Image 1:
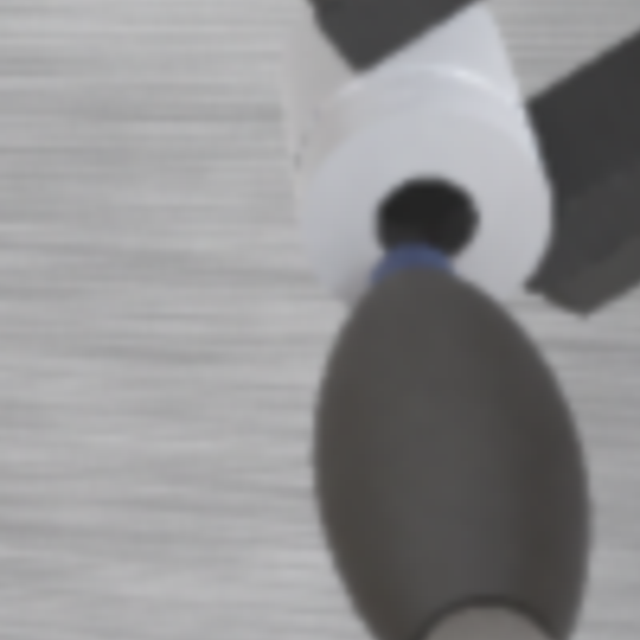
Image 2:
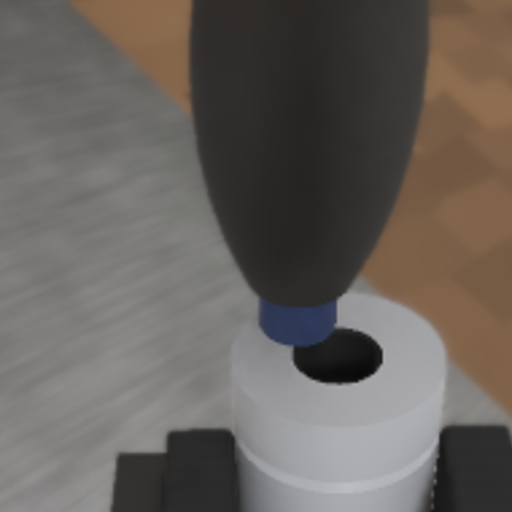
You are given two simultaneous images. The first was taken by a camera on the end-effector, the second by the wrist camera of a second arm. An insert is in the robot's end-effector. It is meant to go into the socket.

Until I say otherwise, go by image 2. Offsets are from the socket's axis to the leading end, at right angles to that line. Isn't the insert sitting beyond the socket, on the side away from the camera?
Yes

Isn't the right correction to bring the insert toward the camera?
Yes

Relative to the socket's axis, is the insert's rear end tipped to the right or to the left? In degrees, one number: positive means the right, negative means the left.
2

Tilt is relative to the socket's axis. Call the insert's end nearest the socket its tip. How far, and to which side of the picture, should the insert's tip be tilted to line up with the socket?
2° to the right
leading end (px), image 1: (412, 283)
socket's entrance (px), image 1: (426, 221)
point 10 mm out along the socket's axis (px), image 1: (443, 298)
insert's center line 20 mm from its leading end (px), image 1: (442, 443)
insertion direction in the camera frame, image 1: [0.00, -0.45, 0.89]
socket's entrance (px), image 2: (337, 355)
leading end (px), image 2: (297, 323)
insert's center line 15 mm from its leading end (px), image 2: (303, 168)
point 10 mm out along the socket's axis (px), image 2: (340, 254)
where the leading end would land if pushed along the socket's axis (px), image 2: (297, 330)
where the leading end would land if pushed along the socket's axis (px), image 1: (411, 277)
